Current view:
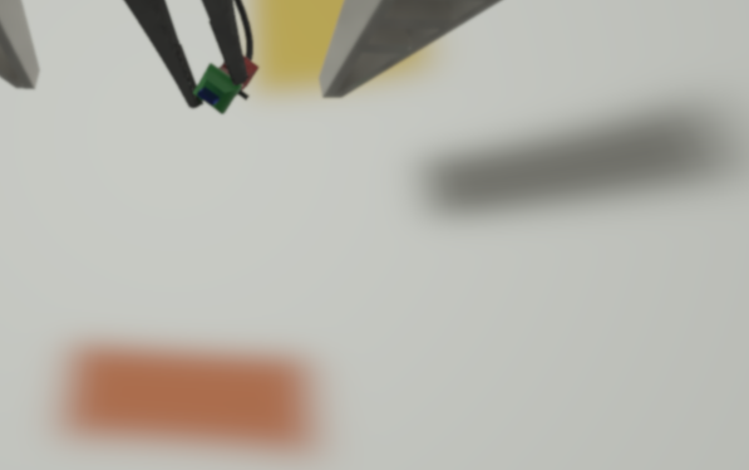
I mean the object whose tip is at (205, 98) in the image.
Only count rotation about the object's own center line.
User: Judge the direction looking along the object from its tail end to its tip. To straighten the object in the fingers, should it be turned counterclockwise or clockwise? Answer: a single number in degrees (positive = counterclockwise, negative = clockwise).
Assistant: 26
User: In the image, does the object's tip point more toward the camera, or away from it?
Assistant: toward
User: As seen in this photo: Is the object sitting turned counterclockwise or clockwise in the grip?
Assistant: counterclockwise
